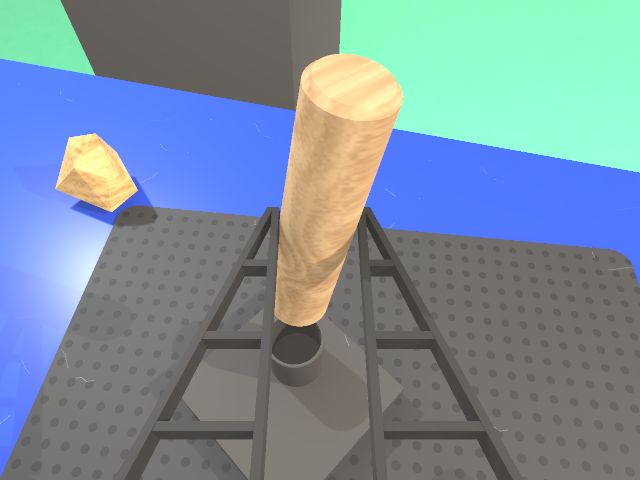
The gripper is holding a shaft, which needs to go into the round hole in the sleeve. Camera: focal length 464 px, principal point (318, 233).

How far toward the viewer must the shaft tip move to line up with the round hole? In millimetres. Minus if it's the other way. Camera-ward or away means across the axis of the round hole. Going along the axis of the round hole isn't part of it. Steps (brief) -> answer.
Bottom at (297, 301), round hole at (294, 338)
Gap along the axis ≈ 38.7 mm
Pushed straight in, it lands at (300, 338)
Its miss has a component of 1.4 px toward the viewer
Scale that way ≈ 2.07 px/mm
Offset = 1.4 / 2.07 = 0.7 mm
Answer: -0.7
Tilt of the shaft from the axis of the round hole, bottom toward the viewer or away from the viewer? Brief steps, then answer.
Bottom at (297, 301)
50 mm back along its center line: (317, 222)
If it were straight, that would be at (291, 227)
The difference has a component of 3.9 px away from the viewer
At about 2.67 px/mm, that's 3.9 / 2.67 = 1.5 mm
Its rear end leans asin(1.5 / 50) = 2° that way, so its bottom points toward the viewer
Answer: toward
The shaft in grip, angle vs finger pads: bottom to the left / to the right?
left
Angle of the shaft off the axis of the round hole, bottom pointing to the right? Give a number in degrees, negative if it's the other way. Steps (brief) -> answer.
Bottom at (297, 301)
50 mm back along its center line: (317, 222)
If it were straight, that would be at (291, 227)
The difference has a component of 26.9 px to the right
At about 3.28 px/mm, that's 26.9 / 3.28 = 8.2 mm
Its rear end leans asin(8.2 / 50) = 9° that way, so its bottom points to the left
Answer: -9
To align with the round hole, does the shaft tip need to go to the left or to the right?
left
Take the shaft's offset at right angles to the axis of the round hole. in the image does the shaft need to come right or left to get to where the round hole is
left
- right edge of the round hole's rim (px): (321, 335)
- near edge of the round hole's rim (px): (297, 364)
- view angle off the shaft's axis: 30 deg
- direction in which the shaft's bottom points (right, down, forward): [-0.16, 0.60, 0.78]
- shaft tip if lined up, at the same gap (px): (290, 300)
